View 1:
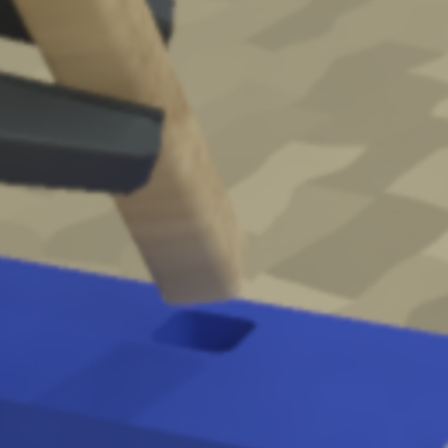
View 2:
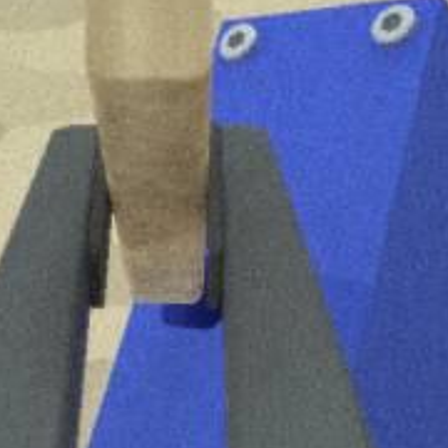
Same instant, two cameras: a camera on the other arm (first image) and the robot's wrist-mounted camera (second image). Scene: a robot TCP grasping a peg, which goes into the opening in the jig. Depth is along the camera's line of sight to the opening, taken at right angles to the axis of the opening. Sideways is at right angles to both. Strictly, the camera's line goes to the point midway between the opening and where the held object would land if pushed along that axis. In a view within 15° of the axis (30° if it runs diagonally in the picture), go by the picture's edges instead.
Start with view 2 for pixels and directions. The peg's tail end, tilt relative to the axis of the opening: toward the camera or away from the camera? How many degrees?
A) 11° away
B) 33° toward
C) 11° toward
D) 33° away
B
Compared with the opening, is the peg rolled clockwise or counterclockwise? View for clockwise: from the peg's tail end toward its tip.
Counterclockwise
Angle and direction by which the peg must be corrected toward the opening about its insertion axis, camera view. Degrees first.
15° clockwise
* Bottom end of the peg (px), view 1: [204, 267]
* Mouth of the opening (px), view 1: [203, 331]
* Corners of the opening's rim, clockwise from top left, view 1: [143, 340], [181, 307], [262, 321], [226, 355]
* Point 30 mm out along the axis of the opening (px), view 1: [202, 81]
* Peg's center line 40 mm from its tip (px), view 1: [99, 41]
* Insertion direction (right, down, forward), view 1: [-0.01, 0.82, 0.57]
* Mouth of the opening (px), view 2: [197, 292]
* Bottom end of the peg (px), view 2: [165, 267]
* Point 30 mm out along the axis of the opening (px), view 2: [63, 191]
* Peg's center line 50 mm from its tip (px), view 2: [154, 108]
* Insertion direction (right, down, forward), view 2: [0.57, 0.46, 0.69]
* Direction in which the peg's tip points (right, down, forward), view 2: [0.03, 0.35, 0.94]
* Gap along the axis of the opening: 8 mm
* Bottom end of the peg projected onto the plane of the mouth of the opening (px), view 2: [197, 291]
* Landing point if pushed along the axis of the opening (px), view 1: [204, 331]
